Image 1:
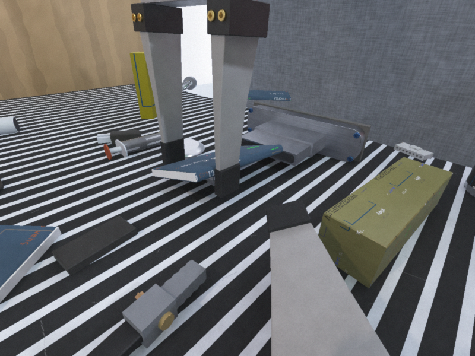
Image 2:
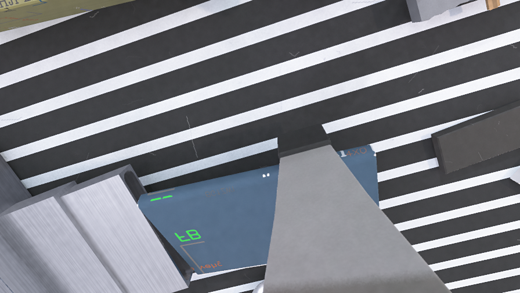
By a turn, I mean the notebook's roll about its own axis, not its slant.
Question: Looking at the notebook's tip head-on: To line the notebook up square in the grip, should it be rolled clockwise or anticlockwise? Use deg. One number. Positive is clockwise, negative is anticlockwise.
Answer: -19

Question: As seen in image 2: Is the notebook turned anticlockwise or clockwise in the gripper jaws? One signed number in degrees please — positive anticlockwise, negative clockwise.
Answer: +19

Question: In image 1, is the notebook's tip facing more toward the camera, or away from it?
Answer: away

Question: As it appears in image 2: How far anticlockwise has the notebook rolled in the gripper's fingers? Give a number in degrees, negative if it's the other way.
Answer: +19
